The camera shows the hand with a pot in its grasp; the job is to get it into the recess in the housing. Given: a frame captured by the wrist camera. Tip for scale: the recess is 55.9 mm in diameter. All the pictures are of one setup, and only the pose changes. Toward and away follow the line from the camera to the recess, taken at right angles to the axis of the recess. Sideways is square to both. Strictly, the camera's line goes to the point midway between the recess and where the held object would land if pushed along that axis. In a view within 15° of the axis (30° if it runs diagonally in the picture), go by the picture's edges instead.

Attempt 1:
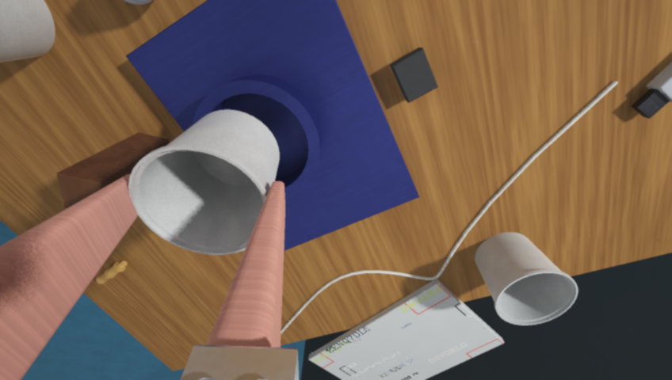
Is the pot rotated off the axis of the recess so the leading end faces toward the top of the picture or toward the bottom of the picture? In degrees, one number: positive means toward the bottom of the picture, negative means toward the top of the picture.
-6

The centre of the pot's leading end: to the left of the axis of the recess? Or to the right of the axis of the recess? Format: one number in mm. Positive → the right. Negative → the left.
-6.5

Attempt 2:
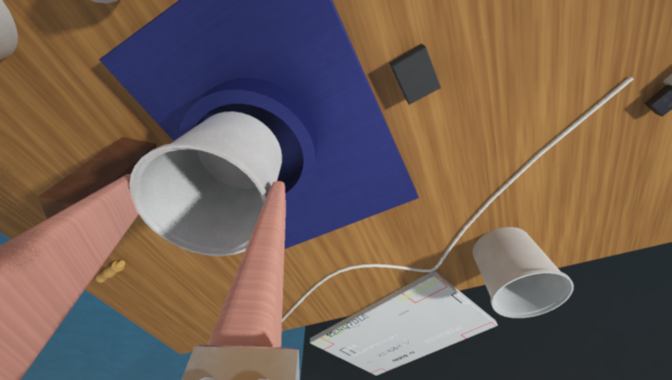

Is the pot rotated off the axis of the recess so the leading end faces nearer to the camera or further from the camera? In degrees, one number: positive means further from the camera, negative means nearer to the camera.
1

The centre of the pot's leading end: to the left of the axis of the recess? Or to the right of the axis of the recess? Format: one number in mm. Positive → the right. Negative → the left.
-4.8

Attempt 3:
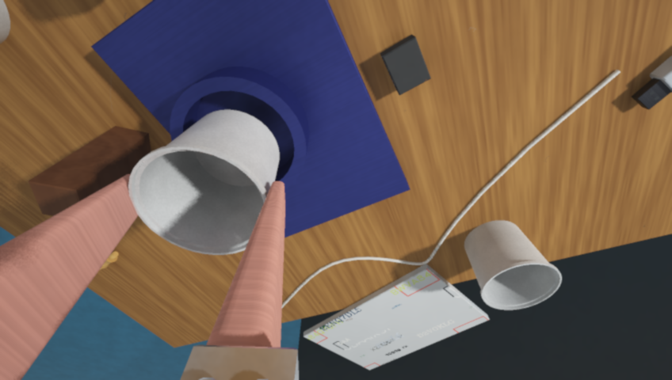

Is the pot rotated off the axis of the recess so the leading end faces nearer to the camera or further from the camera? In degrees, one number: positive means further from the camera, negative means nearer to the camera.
0

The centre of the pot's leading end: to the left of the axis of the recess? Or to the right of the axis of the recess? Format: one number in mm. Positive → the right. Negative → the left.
0.0

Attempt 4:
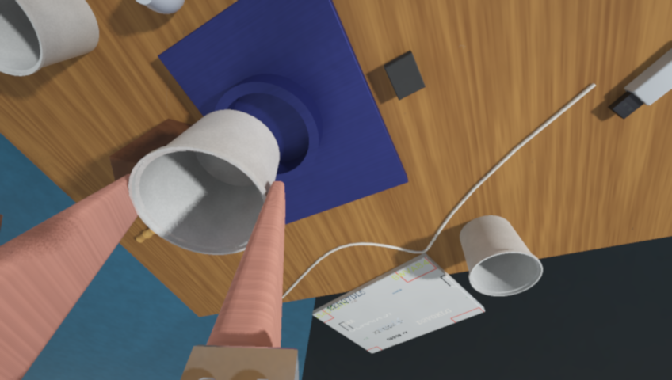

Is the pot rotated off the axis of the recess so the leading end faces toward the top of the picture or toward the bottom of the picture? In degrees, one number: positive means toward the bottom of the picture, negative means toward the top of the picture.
-1

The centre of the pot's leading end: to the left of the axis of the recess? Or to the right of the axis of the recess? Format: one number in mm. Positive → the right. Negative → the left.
-0.9

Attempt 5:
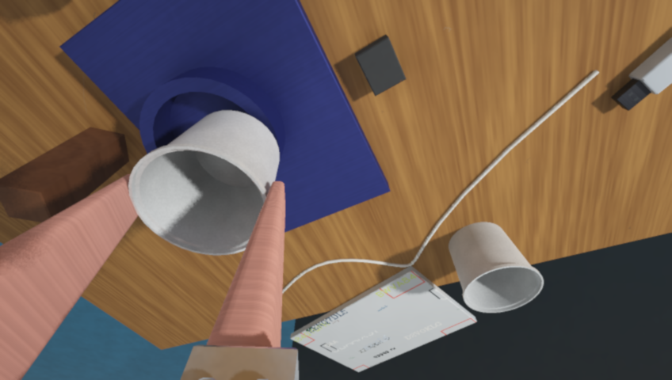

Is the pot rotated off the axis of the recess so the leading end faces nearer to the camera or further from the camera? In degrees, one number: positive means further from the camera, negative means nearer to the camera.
0

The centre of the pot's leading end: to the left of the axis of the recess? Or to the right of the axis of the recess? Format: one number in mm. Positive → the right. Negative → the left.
10.7

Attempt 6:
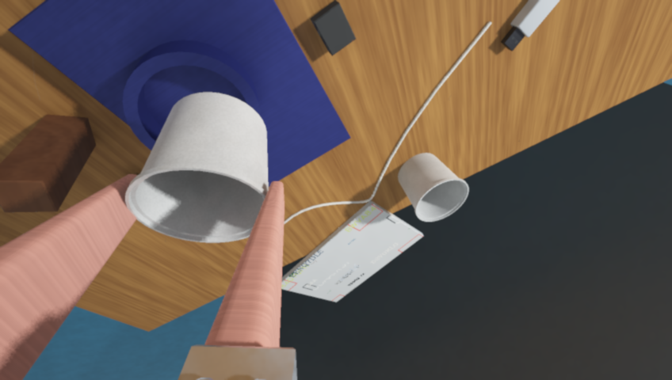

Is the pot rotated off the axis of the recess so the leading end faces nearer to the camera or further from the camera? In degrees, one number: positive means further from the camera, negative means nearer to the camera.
-14

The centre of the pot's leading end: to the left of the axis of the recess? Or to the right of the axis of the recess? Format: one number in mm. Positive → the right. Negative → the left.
10.9

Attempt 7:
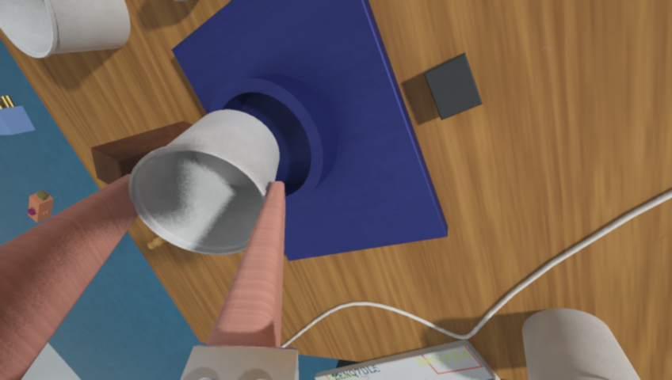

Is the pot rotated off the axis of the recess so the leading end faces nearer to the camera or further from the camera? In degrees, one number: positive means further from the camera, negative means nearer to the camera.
14

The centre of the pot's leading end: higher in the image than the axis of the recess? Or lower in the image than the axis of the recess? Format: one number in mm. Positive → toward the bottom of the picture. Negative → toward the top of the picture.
-4.6

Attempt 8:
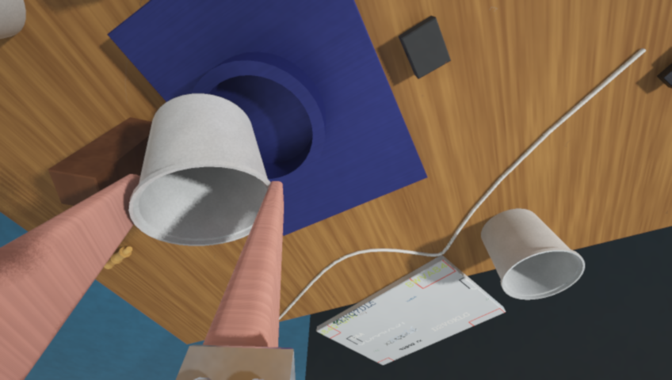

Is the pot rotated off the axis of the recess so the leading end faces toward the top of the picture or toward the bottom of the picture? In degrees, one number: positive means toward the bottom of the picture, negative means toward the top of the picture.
-17

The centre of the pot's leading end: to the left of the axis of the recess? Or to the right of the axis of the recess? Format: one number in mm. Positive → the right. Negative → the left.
-21.1
